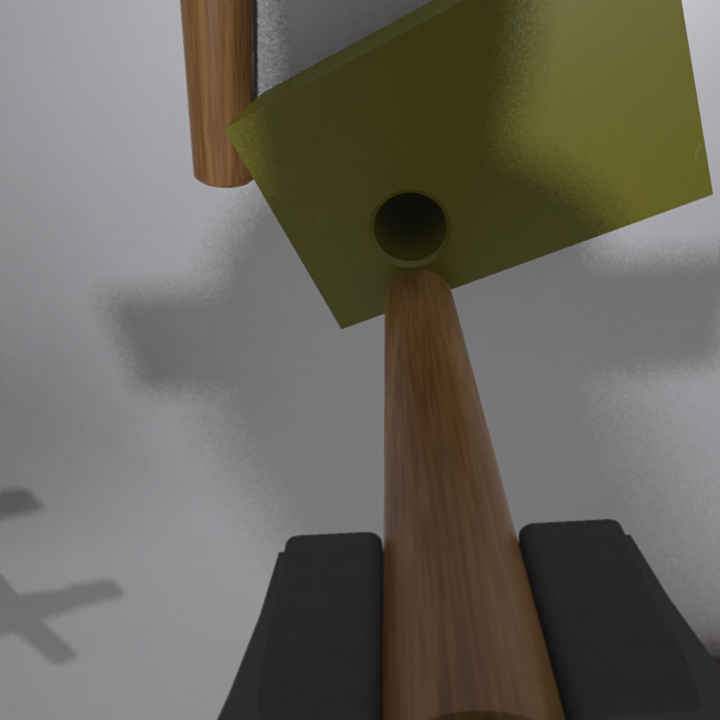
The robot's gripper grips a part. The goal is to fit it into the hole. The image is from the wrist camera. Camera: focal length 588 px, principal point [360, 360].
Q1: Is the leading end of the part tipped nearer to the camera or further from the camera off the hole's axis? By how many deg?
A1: 8° further
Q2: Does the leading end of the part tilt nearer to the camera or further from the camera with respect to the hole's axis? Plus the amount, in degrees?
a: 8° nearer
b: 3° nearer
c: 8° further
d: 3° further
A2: c
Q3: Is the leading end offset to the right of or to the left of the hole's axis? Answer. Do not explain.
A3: right
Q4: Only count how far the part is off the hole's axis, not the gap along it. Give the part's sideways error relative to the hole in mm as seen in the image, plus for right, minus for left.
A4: +2 mm
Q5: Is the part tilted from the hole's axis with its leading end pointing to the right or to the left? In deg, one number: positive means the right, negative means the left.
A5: -4
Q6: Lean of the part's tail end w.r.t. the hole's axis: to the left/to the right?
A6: right
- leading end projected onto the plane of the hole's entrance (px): [418, 293]
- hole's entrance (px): [409, 230]
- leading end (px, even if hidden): [418, 300]
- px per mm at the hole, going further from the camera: 6.2
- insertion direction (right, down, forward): [0.10, -0.58, 0.80]
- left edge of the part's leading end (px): [388, 300]
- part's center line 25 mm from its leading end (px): [428, 380]
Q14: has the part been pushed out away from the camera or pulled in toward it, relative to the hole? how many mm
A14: pushed out away from the camera, 11 mm
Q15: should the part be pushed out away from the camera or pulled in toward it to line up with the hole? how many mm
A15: pulled in toward the camera, 11 mm
